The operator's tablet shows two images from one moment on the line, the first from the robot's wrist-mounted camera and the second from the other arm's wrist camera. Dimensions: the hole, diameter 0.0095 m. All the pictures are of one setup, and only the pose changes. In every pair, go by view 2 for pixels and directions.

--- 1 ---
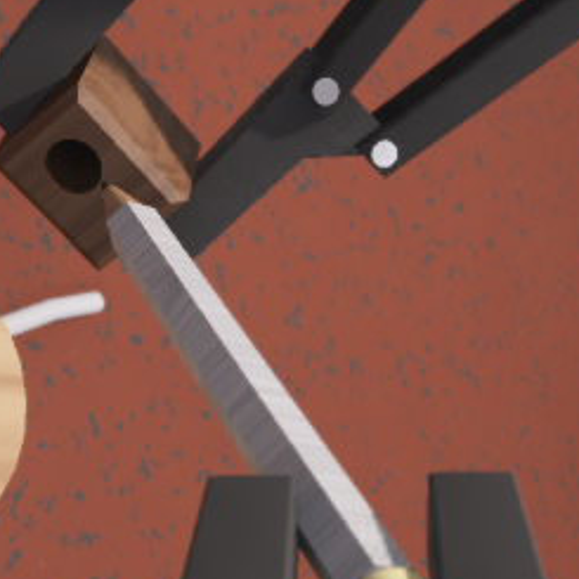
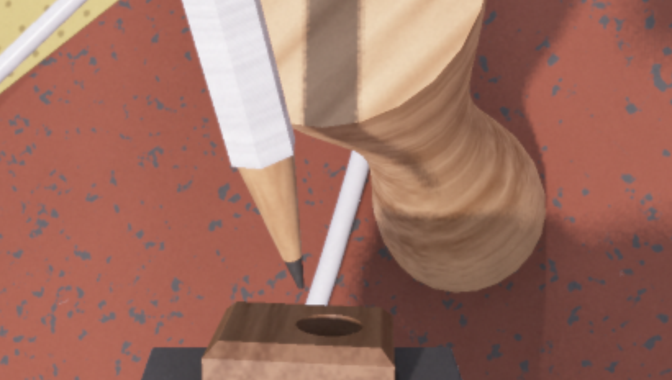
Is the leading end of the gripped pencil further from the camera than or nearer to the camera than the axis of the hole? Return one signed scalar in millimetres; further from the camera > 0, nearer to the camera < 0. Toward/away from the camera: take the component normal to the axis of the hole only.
-4
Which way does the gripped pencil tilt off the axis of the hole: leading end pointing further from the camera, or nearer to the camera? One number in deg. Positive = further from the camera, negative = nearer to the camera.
16

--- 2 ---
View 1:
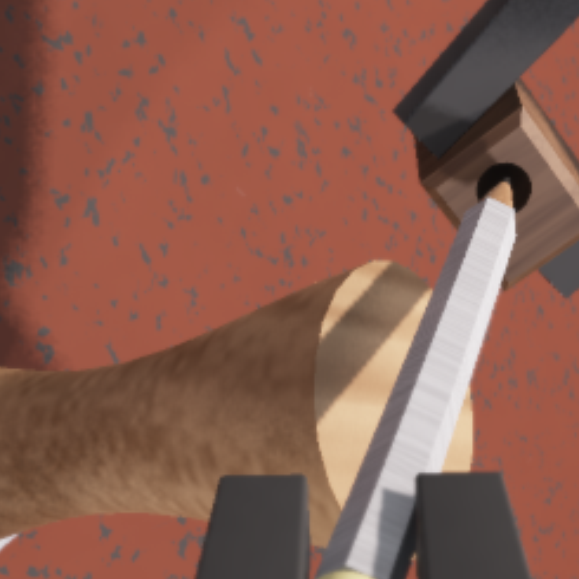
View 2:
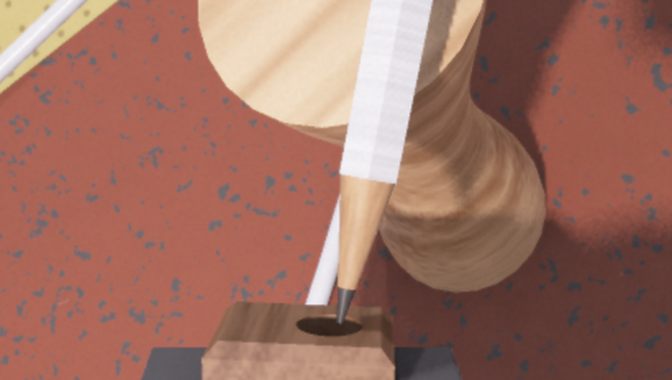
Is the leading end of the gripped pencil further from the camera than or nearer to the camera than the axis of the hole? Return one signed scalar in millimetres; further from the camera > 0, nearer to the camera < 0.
-2
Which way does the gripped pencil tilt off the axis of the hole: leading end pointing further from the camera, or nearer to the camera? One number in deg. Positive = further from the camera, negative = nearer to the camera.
-9

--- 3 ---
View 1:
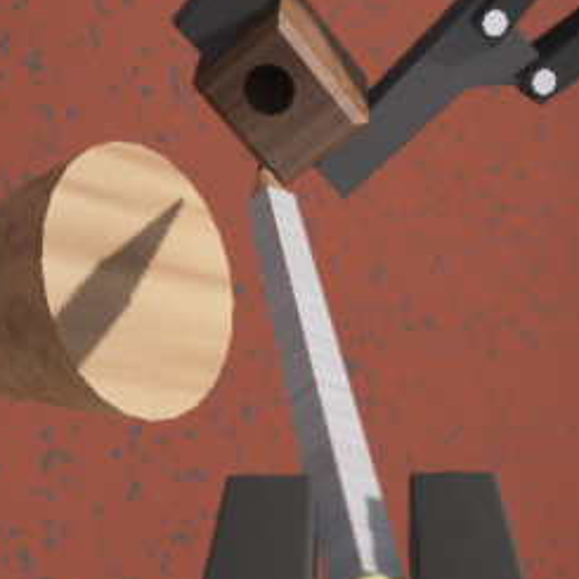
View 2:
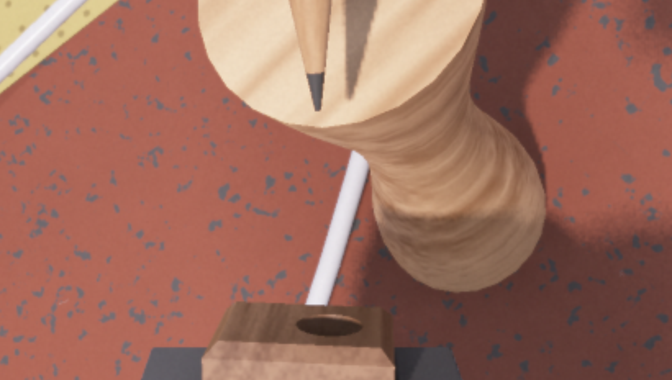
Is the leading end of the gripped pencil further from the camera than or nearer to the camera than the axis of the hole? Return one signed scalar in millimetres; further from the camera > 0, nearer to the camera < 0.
2
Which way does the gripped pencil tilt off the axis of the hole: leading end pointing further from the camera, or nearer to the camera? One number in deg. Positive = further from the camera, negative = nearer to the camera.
6

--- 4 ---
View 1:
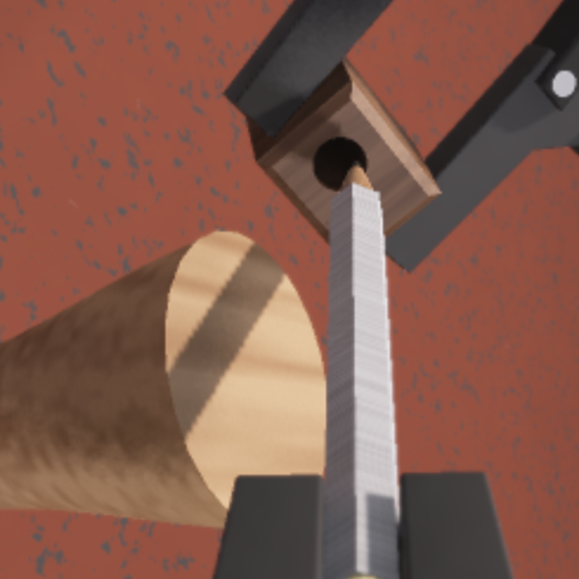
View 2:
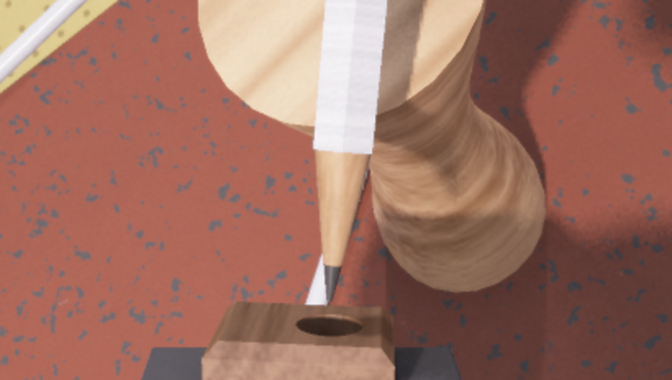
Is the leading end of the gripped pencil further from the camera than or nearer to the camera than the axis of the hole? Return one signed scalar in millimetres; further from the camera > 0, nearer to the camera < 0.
-3
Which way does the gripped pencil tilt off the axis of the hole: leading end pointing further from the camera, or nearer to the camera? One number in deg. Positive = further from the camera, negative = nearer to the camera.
-7
